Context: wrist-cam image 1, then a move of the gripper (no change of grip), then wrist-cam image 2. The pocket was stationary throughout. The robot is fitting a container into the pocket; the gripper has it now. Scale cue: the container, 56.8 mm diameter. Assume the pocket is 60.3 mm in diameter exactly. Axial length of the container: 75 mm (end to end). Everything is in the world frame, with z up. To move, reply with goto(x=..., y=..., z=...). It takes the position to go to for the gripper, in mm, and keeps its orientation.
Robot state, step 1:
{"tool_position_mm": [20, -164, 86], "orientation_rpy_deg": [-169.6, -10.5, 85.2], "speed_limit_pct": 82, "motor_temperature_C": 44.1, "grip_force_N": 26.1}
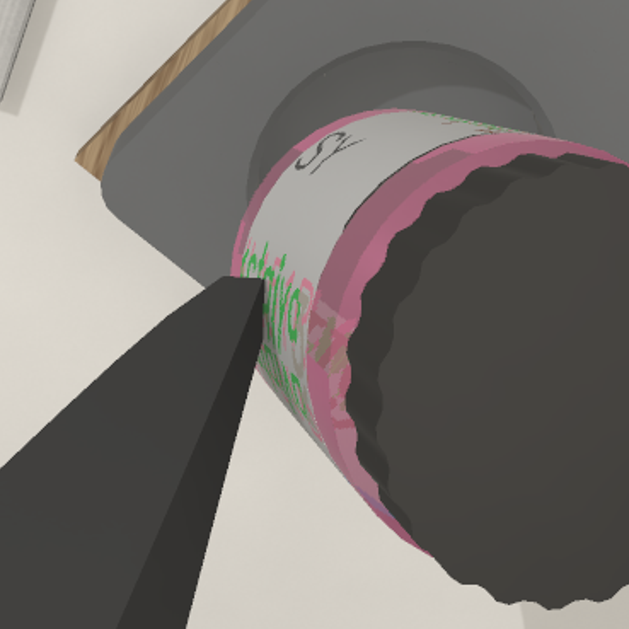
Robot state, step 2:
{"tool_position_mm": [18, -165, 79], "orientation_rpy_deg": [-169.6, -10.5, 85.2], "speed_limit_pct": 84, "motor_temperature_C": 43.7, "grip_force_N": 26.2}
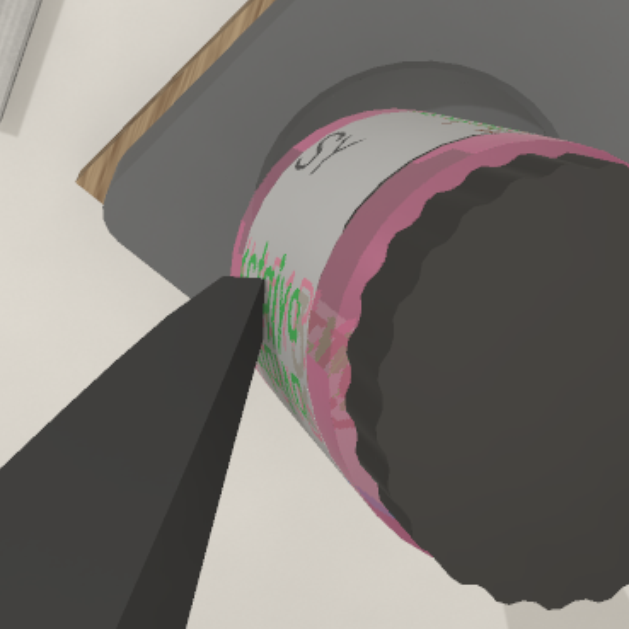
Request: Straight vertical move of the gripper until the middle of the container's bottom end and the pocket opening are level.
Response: goto(x=18, y=-165, z=58)
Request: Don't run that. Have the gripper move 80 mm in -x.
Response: goto(x=-62, y=-165, z=79)
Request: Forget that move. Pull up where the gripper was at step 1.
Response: [20, -164, 86]
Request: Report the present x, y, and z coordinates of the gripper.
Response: [18, -165, 79]
